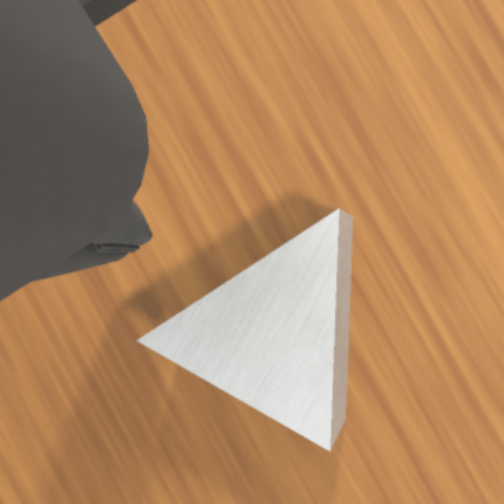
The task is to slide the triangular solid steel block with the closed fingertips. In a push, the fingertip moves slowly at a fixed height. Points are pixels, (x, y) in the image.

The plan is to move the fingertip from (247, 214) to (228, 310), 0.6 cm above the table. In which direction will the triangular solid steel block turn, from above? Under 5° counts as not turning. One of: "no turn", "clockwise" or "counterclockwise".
counterclockwise

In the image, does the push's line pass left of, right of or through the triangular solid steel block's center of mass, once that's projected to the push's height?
Left of it

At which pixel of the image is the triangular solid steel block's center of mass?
(282, 325)

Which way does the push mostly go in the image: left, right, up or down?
down
